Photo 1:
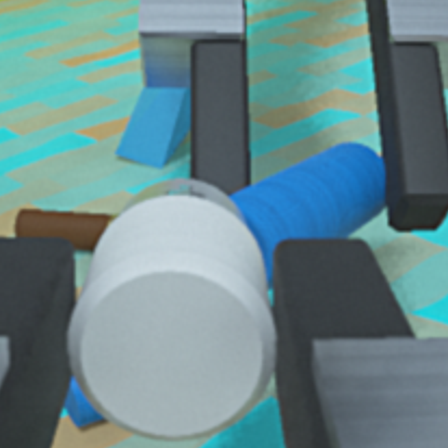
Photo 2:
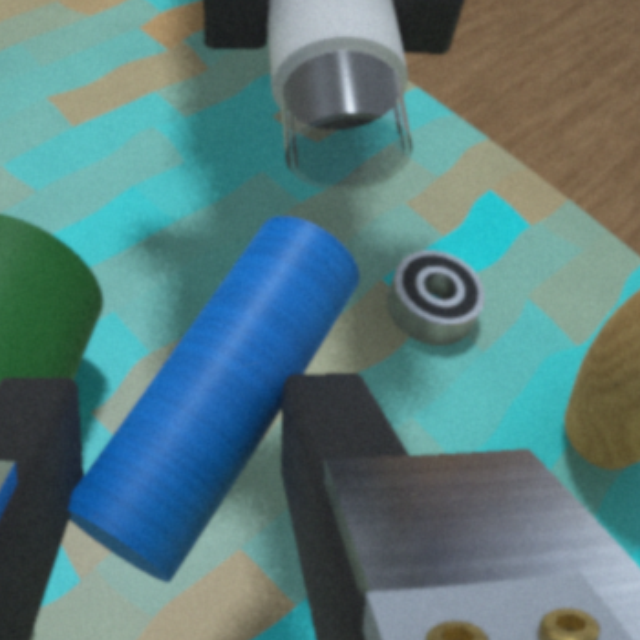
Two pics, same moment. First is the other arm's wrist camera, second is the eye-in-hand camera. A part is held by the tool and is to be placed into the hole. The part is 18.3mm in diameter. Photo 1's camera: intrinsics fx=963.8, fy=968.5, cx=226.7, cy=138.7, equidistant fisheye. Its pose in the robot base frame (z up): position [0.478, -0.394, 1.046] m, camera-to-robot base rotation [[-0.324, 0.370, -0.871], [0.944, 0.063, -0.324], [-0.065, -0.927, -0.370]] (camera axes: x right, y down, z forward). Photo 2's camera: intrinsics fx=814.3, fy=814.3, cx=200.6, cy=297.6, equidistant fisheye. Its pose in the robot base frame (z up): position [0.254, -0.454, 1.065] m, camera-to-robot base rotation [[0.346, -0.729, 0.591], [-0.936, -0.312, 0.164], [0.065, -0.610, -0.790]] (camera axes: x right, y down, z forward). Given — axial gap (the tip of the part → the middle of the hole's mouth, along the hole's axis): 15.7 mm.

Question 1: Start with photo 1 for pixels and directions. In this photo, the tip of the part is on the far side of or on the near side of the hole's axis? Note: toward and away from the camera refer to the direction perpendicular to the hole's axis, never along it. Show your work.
Photo 1: tip at [224, 257], hole at [180, 245]
Photo 2: tip at [309, 256], hole at [349, 153]
Let g be the gap along the axis, d the offset away from photo 1's camera, and s the offset to the right in photo 1
s ≈ 7.1 mm
In photo 1 it looks -1.3 mm out along the axis: 0.31 g - 0.95 d + 0.07 s = -1.3
In photo 2 it looks 15.8 mm out along the axis: 0.8 g + 0.59 d - 0.12 s = 15.8
Solving: g = 15.7 mm, d = 7.0 mm
So: Far side
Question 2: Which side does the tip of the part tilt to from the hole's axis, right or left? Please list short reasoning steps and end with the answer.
Tip at [224, 257]
50 mm back along its center line: [343, 188]
If it were straight, that would be at [220, 184]
The difference has a component of 120.6 px right
At about 4.56 px/mm, that's 120.6 / 4.56 = 26.4 mm
Its back end leans asin(26.4 / 50) = 32° that way, so its tip points left
So: Left
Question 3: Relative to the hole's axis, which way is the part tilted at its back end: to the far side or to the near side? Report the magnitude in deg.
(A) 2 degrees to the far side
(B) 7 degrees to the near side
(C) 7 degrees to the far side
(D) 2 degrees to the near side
D
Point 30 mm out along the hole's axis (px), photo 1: [185, 195]
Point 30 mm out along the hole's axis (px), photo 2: [367, 316]
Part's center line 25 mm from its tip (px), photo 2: [229, 377]
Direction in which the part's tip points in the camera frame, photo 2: [0.53, -0.74, 0.41]
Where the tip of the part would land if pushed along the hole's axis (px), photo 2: [303, 178]
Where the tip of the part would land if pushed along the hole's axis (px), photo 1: [225, 289]
